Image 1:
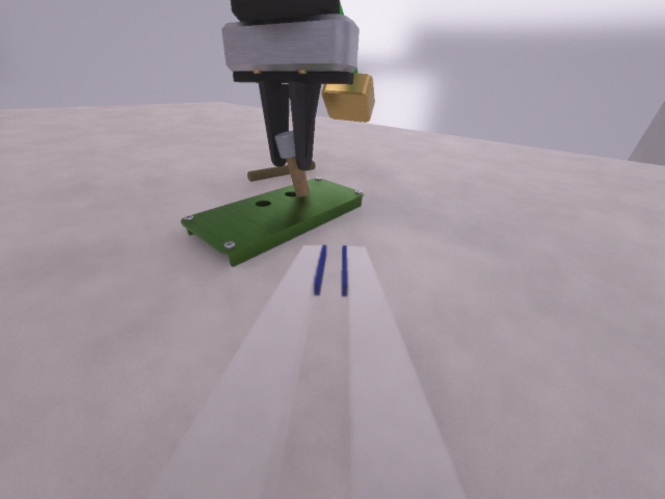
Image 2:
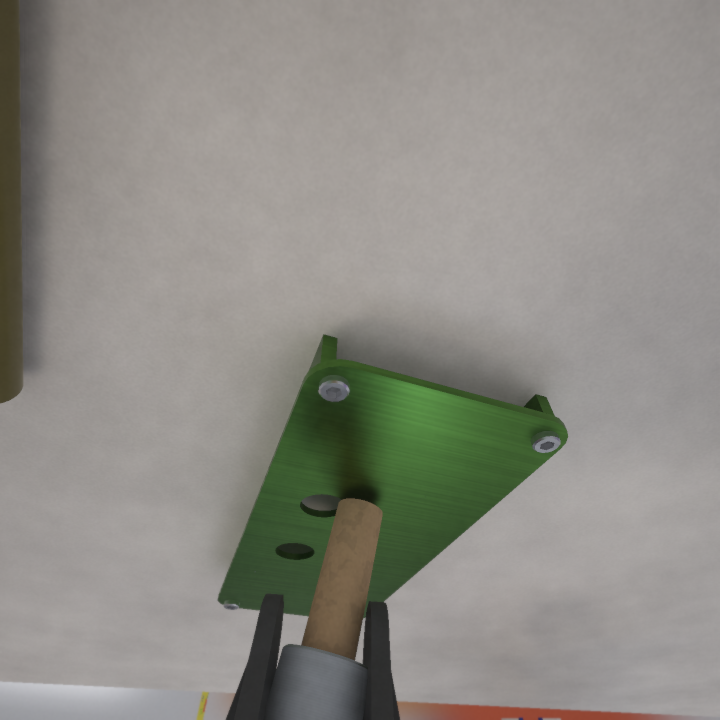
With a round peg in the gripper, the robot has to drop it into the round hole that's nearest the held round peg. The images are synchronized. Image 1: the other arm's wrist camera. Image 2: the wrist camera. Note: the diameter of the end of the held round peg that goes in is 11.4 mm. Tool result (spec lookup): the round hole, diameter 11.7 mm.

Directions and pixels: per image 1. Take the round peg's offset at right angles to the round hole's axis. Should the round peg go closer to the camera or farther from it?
Farther

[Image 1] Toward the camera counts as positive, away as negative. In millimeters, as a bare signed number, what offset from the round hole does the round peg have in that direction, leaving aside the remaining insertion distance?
3.2

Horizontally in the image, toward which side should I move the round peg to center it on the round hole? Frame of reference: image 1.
The left.

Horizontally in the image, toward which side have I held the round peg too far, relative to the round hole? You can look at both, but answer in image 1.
The right.

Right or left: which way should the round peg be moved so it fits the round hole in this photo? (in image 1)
left

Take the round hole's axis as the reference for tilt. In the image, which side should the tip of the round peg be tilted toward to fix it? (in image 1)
Left

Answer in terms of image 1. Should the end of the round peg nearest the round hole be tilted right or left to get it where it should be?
left
